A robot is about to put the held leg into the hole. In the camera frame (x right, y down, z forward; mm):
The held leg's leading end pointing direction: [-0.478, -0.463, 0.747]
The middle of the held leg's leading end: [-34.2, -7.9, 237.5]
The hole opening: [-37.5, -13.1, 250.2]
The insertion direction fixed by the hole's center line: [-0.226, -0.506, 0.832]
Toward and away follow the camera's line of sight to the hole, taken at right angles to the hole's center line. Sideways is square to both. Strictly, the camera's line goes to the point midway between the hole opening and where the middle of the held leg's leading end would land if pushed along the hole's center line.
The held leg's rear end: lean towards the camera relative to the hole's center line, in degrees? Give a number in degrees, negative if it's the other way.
-2

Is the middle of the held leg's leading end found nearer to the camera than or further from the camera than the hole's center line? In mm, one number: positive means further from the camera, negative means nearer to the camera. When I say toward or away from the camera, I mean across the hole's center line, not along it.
-2.2

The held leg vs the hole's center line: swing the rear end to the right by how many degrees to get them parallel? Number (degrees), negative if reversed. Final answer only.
-15
